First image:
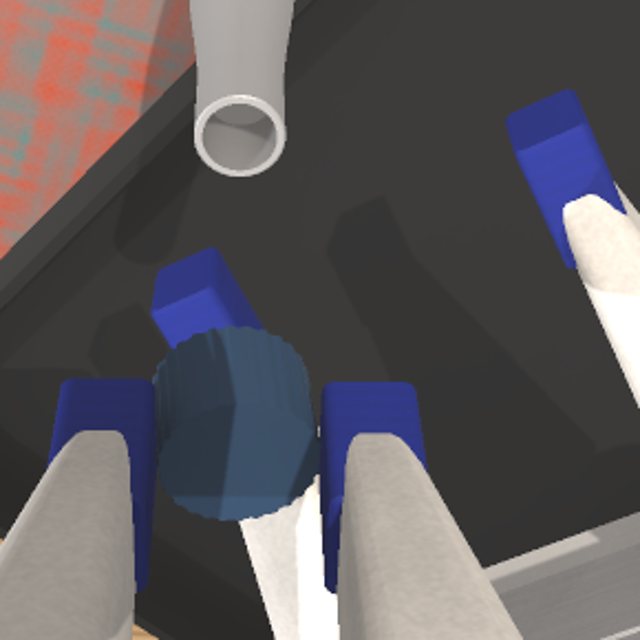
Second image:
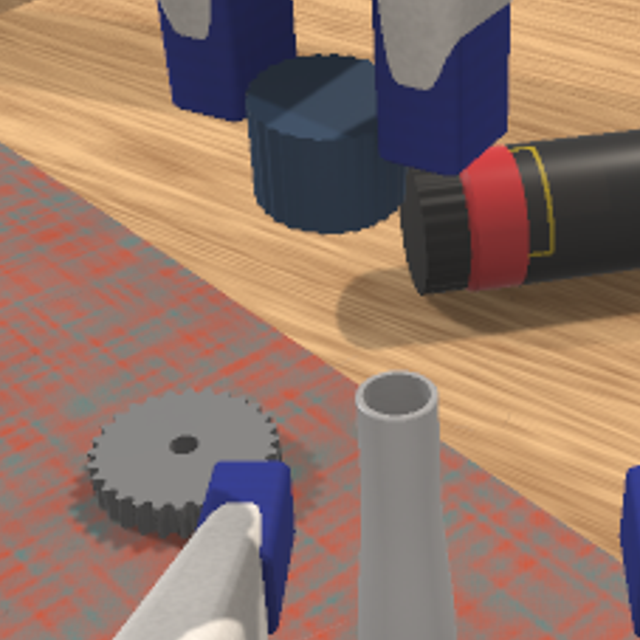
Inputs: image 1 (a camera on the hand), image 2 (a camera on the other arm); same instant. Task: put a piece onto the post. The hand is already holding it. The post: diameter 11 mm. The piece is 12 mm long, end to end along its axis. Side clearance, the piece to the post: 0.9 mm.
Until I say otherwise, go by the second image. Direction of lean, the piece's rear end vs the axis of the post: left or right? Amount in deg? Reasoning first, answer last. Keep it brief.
Leading end at (330,188)
10 mm back along its center line: (327,108)
If it were straight, that would be at (324,102)
The difference has a component of 3.0 px right
At about 9.7 px/mm, that's 3.0 / 9.7 = 0.3 mm
Its rear end leans asin(0.3 / 10) = 2° that way, so its leading end points left
=> Right, 2°
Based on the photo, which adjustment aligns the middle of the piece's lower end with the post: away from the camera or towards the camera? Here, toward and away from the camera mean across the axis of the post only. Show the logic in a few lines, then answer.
The second image: leading end at (330,188), post at (397,394)
The first image: leading end at (230,386), post at (239,137)
Let g be the gap along the axis, d the offset away from the second image's camera, and s the offset to the right in the second image
s ≈ -6.5 mm
In the second image it looks 22.7 mm out along the axis: 0.79 g + 0.61 d + 0.01 s = 22.7
In the first image it looks 25.9 mm out along the axis: 0.46 g - 0.74 d - 0.49 s = 25.9
Solving: g = 35.5 mm, d = -8.6 mm
=> Away
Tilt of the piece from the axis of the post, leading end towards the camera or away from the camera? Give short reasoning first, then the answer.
Leading end at (330,188)
10 mm back along its center line: (327,108)
If it were straight, that would be at (324,102)
The difference has a component of 5.3 px towards the camera
At about 4.12 px/mm, that's 5.3 / 4.12 = 1.3 mm
Its rear end leans asin(1.3 / 10) = 7° that way, so its leading end points away from the camera
=> Away
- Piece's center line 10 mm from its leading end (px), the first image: (238,452)
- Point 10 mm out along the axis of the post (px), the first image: (239,178)
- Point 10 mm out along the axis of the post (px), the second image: (394,331)
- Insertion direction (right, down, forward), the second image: [0.00, 0.78, 0.62]
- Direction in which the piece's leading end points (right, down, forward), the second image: [-0.04, 0.70, 0.72]
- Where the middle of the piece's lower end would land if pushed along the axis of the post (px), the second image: (349,438)
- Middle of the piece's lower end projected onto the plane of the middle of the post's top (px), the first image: (233,215)
